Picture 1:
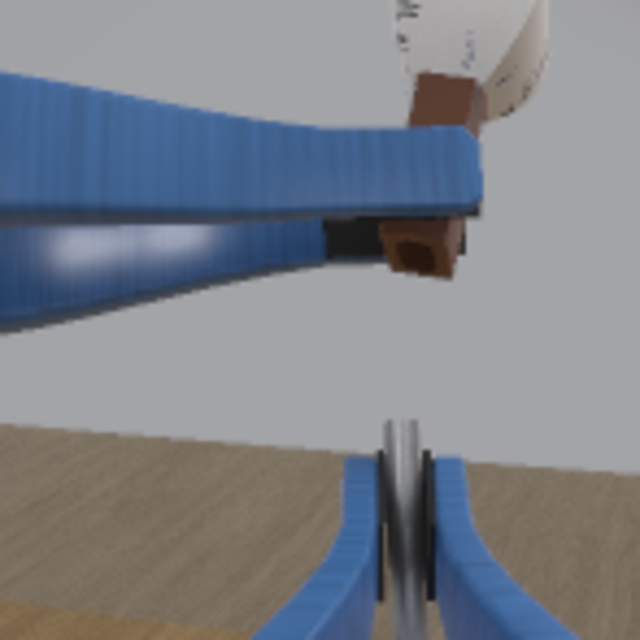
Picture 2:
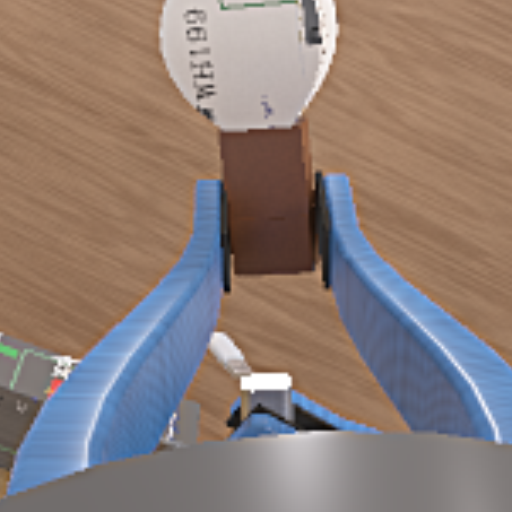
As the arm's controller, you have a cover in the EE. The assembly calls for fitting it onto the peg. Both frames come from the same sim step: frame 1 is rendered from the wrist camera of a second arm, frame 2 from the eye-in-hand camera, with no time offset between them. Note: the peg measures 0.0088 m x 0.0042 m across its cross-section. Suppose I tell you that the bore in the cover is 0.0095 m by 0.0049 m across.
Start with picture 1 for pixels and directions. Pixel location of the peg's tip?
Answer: x=400, y=425

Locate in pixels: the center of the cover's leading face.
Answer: x=416, y=256

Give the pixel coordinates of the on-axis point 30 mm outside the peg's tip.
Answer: x=388, y=197

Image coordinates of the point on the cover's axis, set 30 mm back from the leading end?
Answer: x=460, y=58

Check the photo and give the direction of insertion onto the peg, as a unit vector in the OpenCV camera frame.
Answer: [0.05, 0.98, -0.19]

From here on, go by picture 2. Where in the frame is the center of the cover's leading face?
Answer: x=278, y=267

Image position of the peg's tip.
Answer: x=266, y=382

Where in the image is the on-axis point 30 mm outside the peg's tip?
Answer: x=262, y=228

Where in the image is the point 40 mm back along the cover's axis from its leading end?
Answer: x=251, y=16

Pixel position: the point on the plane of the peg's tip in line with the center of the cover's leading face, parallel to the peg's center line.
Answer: x=279, y=371

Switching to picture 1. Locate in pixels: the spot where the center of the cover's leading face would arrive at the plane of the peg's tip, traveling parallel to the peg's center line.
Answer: x=425, y=420

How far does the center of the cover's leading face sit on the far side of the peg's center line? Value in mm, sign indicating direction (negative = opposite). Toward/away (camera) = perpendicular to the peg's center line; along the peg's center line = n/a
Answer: -2

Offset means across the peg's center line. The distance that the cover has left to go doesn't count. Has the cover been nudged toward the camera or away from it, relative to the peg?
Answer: Toward it

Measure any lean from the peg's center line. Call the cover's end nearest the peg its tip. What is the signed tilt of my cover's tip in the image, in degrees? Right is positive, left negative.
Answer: -14°

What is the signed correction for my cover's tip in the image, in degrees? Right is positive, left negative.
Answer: 14°

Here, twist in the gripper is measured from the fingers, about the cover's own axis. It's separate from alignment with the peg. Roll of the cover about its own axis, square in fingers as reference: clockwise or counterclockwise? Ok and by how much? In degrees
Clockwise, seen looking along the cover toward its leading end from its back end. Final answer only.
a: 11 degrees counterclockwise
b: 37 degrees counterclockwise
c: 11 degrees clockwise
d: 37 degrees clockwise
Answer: c

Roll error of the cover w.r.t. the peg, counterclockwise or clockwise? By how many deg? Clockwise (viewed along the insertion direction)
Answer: clockwise, 11 degrees

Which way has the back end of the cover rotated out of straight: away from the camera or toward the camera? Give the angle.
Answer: Away from the camera, 6°

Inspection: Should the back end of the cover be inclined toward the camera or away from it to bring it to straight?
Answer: The back end should be inclined 6° toward the camera.

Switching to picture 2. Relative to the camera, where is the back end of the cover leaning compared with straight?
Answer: Away from the camera

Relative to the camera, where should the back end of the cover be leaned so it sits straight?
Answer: Toward the camera

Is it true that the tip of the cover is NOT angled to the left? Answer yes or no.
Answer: yes

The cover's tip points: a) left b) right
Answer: b
